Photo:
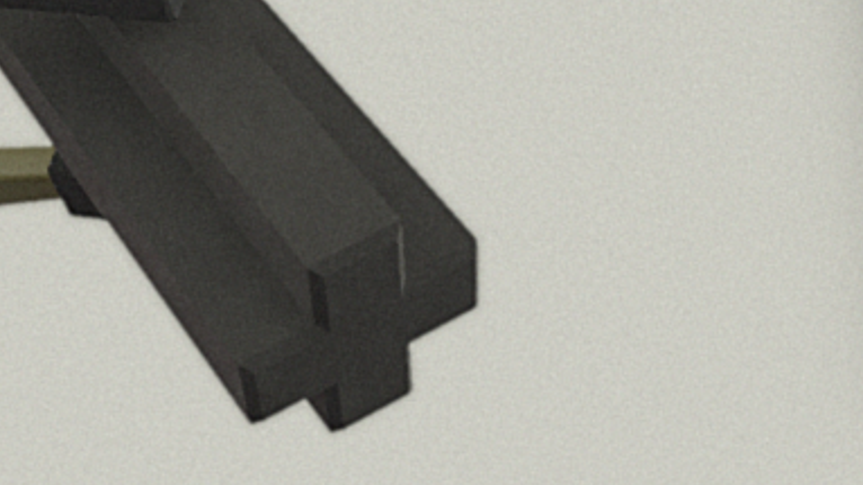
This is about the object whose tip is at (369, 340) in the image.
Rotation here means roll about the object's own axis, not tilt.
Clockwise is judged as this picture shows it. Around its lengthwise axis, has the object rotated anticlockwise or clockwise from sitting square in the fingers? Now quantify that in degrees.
clockwise, 6 deg
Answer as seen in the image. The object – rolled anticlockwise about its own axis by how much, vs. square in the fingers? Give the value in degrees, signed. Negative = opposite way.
-6
